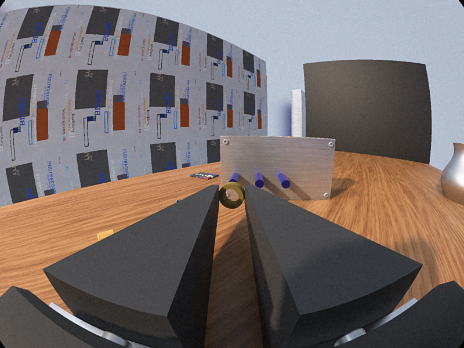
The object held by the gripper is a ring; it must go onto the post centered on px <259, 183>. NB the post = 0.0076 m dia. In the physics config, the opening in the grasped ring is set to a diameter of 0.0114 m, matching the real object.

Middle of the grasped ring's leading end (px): [233, 193]
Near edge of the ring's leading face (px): [234, 181]
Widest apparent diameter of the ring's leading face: 25 px
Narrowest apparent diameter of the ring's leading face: 22 px
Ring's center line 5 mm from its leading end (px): [231, 195]
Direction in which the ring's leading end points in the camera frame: [0.25, -0.21, 0.94]
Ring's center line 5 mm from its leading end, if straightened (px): [232, 195]
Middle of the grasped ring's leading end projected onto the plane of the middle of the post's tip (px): [236, 184]

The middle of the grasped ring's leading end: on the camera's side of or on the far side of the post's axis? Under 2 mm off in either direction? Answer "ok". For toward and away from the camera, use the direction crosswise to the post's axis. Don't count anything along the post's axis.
Far side

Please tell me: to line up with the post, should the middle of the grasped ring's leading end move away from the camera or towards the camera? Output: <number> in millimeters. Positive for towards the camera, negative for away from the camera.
3

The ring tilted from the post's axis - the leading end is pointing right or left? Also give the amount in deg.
Right, 8 degrees

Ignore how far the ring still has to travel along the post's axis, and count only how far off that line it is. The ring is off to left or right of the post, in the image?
Left

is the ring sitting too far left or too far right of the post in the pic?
too far left
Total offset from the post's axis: 20 mm
